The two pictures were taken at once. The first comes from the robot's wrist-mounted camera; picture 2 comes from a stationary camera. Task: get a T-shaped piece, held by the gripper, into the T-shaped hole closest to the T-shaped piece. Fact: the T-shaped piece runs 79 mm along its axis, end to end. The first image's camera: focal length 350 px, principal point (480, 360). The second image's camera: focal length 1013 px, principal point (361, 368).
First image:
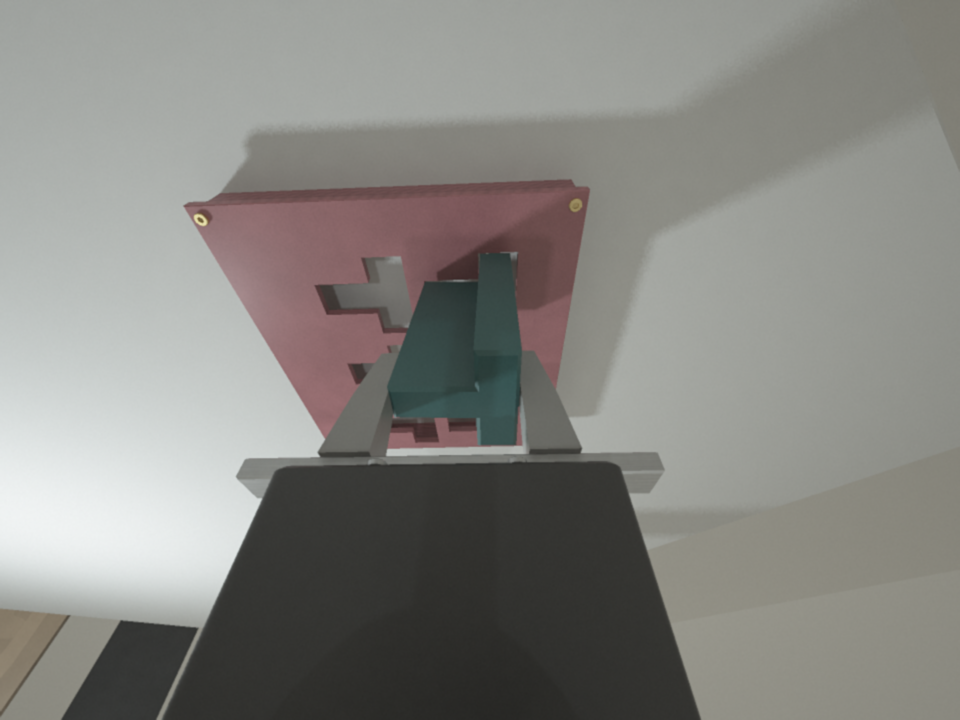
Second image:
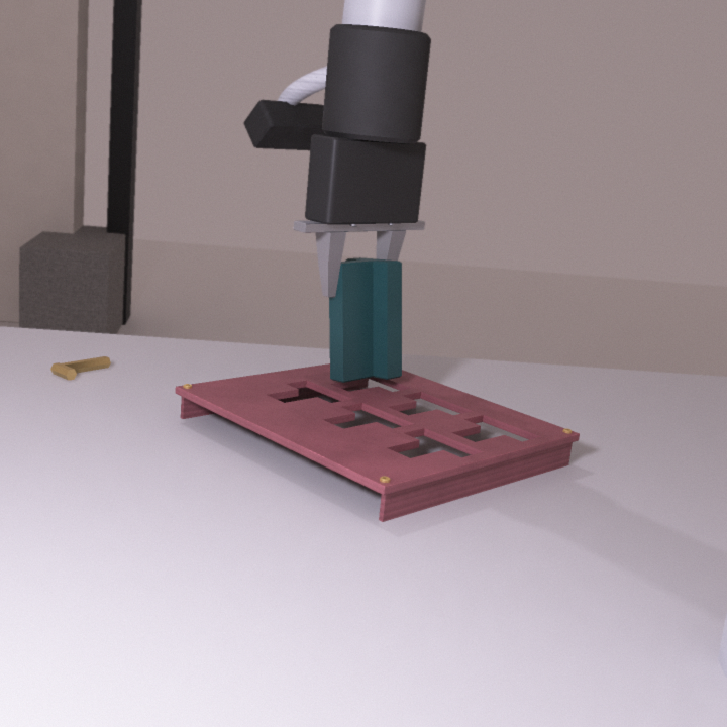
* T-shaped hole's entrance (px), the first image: (471, 295)
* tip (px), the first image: (467, 293)
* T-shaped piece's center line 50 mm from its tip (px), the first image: (460, 351)
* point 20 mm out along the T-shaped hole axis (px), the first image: (470, 319)
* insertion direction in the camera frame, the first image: [0.00, -0.69, 0.72]
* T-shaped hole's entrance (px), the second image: (364, 383)
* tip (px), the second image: (359, 377)
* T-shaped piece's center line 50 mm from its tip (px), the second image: (358, 304)
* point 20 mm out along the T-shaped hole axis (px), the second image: (367, 355)
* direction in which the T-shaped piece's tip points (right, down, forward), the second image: [0.01, 0.98, 0.19]
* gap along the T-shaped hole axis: 3.5 mm
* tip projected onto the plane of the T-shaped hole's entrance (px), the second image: (358, 382)
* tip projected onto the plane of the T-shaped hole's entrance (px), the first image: (467, 289)
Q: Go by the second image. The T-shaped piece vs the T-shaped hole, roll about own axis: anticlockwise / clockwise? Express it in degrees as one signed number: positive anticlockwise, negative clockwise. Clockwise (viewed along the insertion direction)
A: -1
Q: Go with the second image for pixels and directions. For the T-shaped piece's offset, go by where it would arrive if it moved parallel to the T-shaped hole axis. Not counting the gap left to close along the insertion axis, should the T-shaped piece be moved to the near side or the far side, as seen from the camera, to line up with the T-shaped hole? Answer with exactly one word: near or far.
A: near
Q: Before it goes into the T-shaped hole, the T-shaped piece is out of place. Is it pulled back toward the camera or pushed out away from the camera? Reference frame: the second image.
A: Pushed out
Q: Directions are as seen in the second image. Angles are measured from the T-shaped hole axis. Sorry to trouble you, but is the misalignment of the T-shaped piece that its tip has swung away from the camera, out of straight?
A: No
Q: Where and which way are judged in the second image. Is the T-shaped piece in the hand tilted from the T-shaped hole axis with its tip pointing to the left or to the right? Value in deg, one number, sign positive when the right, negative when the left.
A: 6
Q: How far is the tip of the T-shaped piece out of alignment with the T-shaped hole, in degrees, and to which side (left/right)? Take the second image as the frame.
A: 6 degrees, right
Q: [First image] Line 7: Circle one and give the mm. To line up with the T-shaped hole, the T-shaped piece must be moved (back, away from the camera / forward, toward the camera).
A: Back, away from the camera, 3.7 mm
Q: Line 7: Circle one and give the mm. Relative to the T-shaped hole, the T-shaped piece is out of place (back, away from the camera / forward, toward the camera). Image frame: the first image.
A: Forward, toward the camera, 3.7 mm
